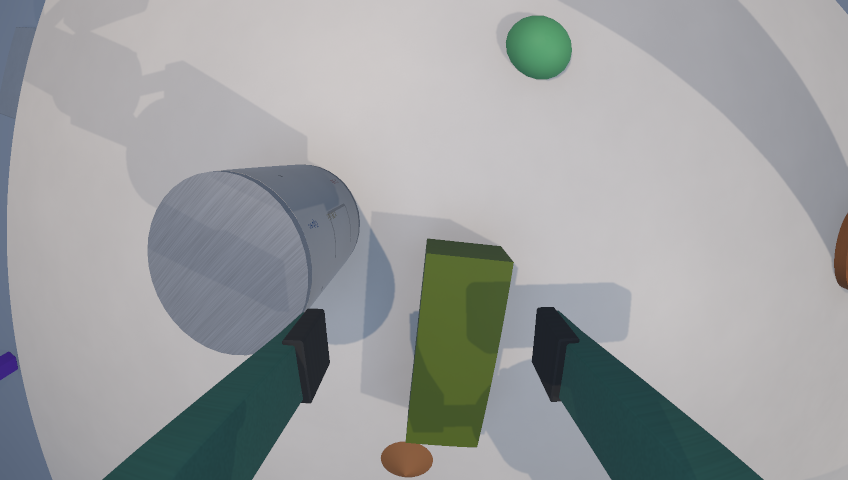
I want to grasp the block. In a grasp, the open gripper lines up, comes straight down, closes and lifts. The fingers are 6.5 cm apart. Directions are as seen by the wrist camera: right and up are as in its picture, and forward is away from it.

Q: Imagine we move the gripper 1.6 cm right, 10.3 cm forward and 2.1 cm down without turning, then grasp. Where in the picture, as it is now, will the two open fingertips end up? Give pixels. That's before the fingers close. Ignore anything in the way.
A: (399, 330) and (511, 328)

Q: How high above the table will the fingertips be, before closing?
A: 3.3 cm

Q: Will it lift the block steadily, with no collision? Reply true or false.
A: true

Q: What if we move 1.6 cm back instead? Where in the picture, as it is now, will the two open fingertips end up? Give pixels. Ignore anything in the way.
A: (314, 350) and (548, 348)

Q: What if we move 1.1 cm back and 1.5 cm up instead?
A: (316, 296) and (546, 294)

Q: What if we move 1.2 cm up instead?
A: (326, 299) and (535, 297)

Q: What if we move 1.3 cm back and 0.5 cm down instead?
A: (317, 364) and (544, 363)

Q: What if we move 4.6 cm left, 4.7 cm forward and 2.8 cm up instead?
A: (253, 246) and (396, 245)

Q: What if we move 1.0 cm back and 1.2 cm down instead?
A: (321, 383) and (540, 381)

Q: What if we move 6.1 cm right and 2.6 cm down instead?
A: (518, 411) and (681, 390)
